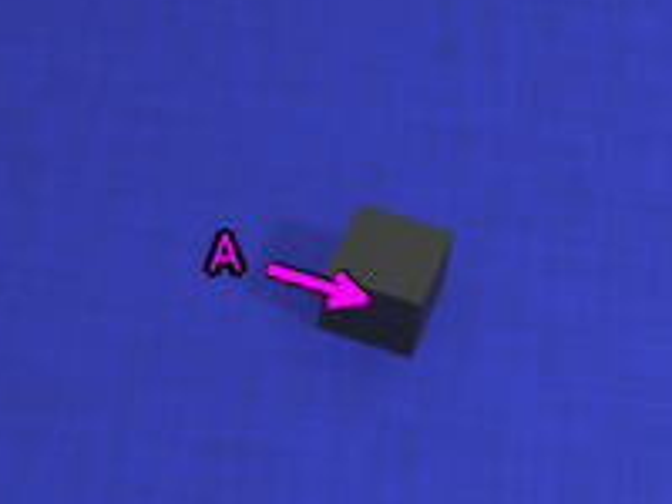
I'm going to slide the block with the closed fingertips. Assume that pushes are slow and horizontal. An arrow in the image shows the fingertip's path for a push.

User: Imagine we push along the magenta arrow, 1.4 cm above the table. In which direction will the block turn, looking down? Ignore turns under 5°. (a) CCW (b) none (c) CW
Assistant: a
